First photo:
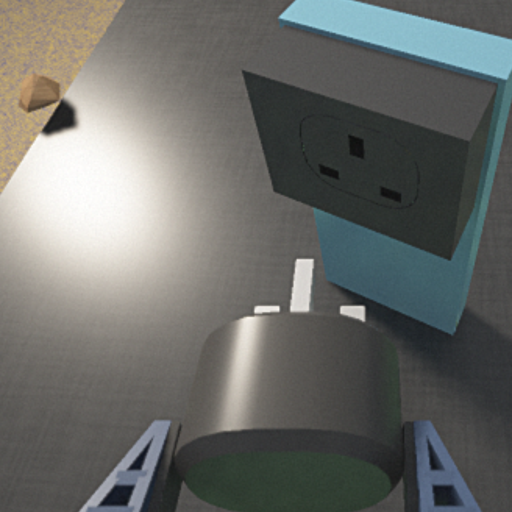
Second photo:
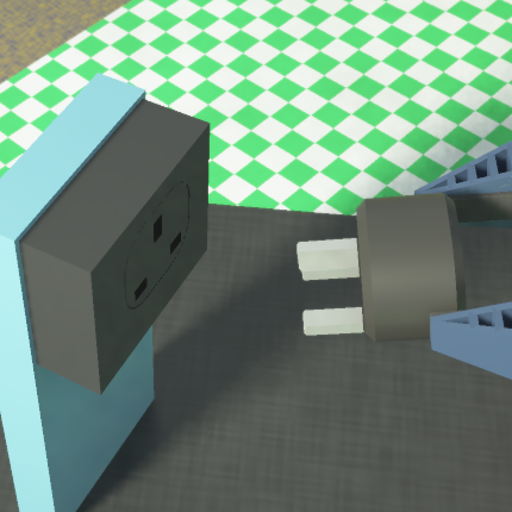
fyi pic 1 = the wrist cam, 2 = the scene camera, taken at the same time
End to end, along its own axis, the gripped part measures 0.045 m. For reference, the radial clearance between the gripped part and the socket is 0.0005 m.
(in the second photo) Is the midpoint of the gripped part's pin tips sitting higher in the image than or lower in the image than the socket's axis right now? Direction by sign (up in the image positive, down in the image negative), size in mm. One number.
+8.4
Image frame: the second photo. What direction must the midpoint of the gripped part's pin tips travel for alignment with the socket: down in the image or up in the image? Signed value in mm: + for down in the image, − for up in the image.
+8.4
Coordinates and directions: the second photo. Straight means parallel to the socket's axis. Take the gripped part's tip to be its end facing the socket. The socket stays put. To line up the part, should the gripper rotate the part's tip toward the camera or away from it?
Rotate the tip 10° away from the camera.
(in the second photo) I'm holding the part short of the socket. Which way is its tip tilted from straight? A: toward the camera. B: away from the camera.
A
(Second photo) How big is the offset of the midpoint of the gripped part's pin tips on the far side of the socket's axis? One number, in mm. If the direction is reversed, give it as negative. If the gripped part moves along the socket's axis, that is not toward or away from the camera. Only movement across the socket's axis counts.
+2.8
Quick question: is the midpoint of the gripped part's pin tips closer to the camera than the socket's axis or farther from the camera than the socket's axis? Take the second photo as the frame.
Farther
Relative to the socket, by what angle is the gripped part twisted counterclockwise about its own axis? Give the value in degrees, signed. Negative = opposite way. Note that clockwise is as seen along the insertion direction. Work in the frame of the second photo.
0
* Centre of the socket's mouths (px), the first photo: (357, 163)
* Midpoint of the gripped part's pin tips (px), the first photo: (308, 287)
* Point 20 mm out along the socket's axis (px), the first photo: (326, 212)
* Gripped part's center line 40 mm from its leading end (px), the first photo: (291, 457)
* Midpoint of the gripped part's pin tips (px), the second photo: (300, 273)
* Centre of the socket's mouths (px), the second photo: (158, 245)
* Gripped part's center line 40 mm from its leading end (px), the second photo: (440, 265)
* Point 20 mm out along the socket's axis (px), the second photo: (215, 269)
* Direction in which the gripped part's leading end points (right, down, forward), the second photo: [-0.97, 0.07, 0.22]
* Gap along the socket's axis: 43.8 mm
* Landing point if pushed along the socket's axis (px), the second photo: (171, 221)
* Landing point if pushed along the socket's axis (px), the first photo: (382, 165)
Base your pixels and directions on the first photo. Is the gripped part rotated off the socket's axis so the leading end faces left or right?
Left
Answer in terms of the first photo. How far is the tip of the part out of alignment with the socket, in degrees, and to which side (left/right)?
21 degrees, left
